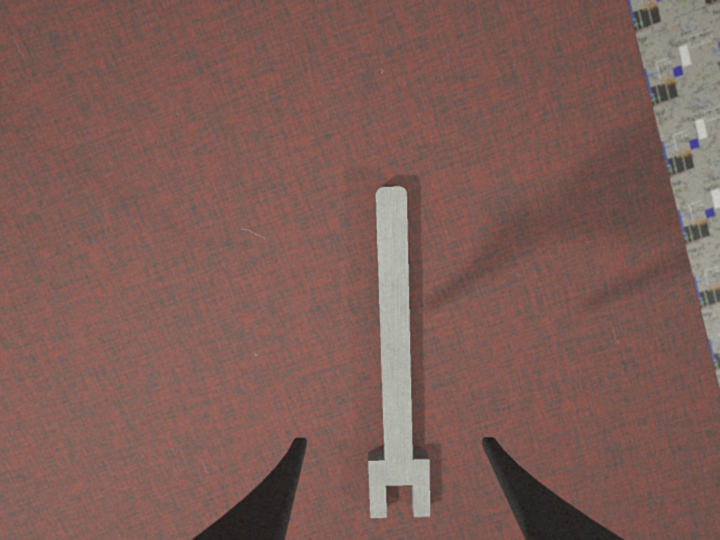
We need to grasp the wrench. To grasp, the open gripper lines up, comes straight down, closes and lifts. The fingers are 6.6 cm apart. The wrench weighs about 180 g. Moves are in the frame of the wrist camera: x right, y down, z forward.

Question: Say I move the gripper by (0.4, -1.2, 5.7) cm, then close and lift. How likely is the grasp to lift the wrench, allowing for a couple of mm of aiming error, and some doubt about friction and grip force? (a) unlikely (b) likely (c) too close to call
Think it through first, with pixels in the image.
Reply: Open fingertips: (328, 374) and (458, 374)
Their height above the table: 0.5 cm
Way in: clear.
The fingers overlap it by 0.3 cm from their tips.
Width at the pads: 1.3 cm
Once gripped, the pads press on it head-on.
Weight: about 180 g
Center of mass: (395, 374), 0.1 cm horizontally from the middle of where it's gripped
The pads can hold that.
Answer: b

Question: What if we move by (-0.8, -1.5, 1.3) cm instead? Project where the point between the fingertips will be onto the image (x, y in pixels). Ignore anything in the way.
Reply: (372, 392)

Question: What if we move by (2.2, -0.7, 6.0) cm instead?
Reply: (426, 383)
